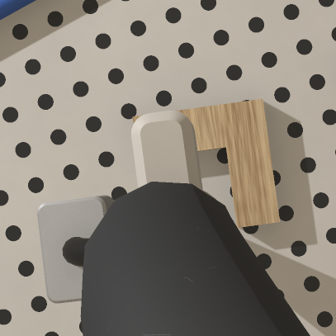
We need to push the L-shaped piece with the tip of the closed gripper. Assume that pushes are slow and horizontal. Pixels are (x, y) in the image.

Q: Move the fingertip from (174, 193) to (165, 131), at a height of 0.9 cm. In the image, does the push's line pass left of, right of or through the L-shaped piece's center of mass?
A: Left of it

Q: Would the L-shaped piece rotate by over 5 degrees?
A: Yes
